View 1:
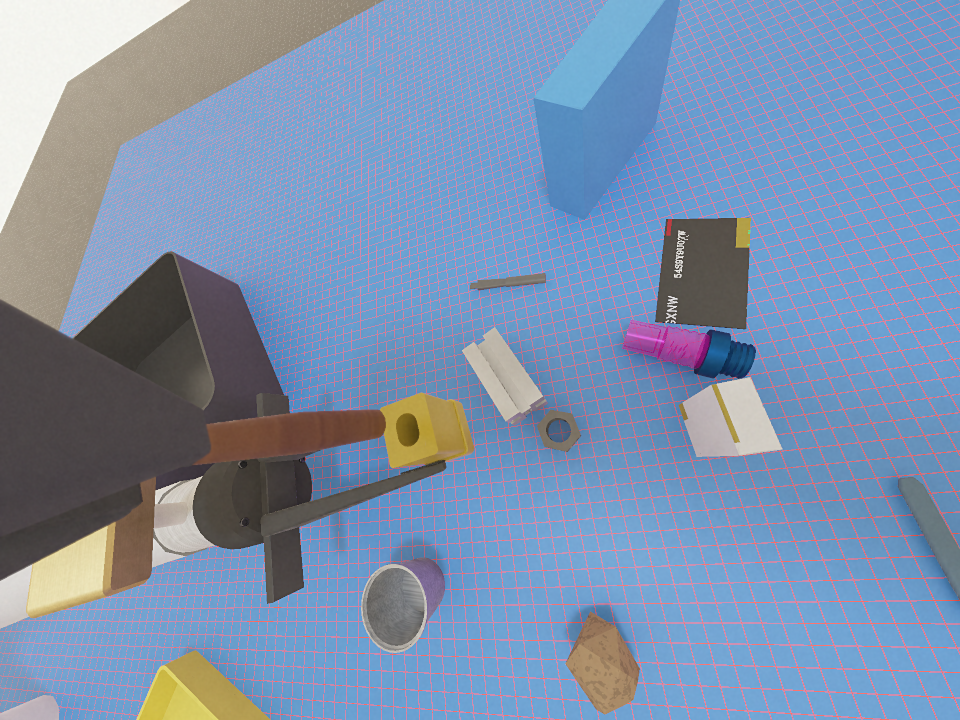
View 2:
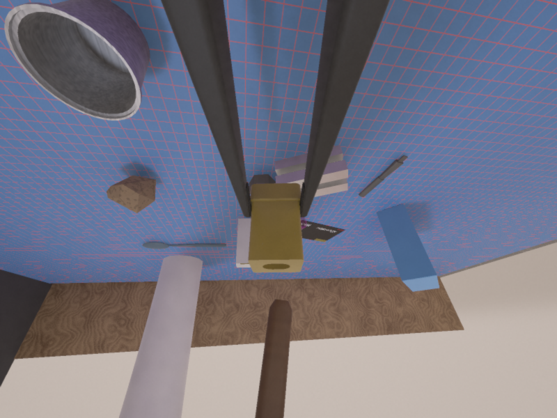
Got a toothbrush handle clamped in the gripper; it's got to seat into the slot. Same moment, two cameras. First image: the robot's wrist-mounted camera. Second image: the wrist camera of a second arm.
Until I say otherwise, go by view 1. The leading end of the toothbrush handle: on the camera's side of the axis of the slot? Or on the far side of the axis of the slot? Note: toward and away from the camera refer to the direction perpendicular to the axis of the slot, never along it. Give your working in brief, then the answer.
View 1: leading end at (381,423), slot at (407,429)
View 2: leading end at (281,300), slot at (276,266)
Let g be the gap along the axis, d the offset away from view 1's camera, and s the offset downward in view 1
s ≈ -1.7 mm
In view 1 it looks 10.9 mm out along the axis: 0.48 g + 0.88 d + 0.01 s = 10.9
In view 2 it looks 16.3 mm out along the axis: 0.96 g - 0.26 d - 0.1 s = 16.3
Solving: g = 17.6 mm, d = 2.8 mm
So: Far side

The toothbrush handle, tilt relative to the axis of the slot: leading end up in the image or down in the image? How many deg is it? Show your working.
Leading end at (381,423)
50 mm back along its center line: (286,434)
If it were straight, that would be at (276,412)
The difference has a component of 20.9 px down in the image
At about 3.9 px/mm, that's 20.9 / 3.9 = 5.4 mm
Its rear end leans asin(5.4 / 50) = 6° that way, so its leading end points up in the image
So: Up, 6°

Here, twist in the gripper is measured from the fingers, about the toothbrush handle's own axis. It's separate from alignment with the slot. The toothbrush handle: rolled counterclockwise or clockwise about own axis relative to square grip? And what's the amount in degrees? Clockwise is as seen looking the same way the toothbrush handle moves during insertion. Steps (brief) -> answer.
Across its leading end, its midline runs from (380,414) to (381,431)
Square in the fingers, that would run from (377,415) to (384,430)
So it's rolled about 22° clockwise
So: Clockwise, 22°

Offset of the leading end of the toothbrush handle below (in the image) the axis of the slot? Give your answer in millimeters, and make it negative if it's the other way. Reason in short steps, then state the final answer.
Leading end at (381,423), slot at (407,429)
Gap along the axis ≈ 17.5 mm
Pushed straight in, it lands at (402,425)
Its miss has a component of 3.9 px up in the image
Scale that way ≈ 2.24 px/mm
Offset = 3.9 / 2.24 = 1.7 mm
So: -1.7

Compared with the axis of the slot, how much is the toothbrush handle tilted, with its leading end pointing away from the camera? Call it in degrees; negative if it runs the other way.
5

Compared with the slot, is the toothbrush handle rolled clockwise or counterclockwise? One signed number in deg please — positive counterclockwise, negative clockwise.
-11

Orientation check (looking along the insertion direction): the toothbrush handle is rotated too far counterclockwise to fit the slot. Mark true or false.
False
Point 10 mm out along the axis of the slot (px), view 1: (396,428)
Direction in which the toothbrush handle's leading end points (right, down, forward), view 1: [0.20, 0.13, 0.97]
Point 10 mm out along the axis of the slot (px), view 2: (276,285)
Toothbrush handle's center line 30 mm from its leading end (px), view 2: (273,375)
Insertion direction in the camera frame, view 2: [0.00, -0.85, 0.53]
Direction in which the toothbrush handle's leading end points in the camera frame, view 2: [0.13, -0.87, 0.48]
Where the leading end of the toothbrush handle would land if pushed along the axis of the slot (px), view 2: (281,265)

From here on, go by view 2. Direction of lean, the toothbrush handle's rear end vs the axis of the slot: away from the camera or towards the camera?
Away

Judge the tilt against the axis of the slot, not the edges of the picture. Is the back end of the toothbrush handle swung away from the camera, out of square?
Yes

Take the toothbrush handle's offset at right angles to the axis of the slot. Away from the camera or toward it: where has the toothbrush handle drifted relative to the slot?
Toward it

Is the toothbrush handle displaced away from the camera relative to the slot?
No
